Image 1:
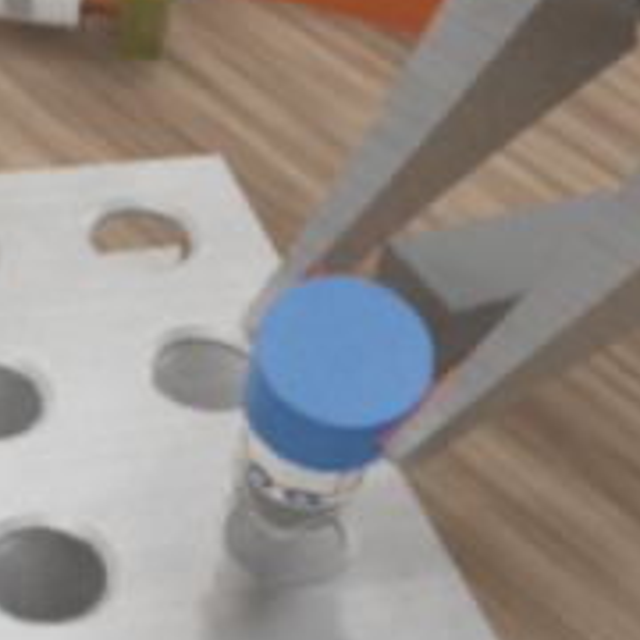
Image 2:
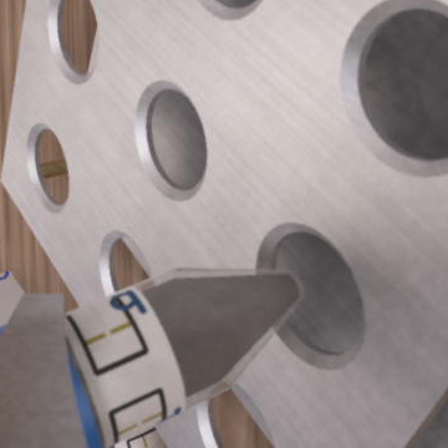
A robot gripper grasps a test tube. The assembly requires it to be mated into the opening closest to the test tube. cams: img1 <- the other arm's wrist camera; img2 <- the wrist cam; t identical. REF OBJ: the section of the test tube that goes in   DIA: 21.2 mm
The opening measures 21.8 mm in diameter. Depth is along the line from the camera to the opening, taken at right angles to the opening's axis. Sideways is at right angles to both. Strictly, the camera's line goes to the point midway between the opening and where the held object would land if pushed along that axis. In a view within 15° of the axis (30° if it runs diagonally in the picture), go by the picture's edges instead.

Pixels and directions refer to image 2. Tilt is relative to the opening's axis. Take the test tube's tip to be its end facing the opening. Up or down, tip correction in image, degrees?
Down 3°
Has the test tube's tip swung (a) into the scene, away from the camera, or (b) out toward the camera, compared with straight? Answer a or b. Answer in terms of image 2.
b
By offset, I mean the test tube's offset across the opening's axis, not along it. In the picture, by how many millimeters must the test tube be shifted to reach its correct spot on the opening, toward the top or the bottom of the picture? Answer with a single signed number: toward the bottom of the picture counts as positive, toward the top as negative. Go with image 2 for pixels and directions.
+2.4 mm
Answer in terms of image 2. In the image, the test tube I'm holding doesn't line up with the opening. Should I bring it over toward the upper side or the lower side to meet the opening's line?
lower
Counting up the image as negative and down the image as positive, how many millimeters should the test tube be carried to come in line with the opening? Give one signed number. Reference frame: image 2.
+2.4 mm
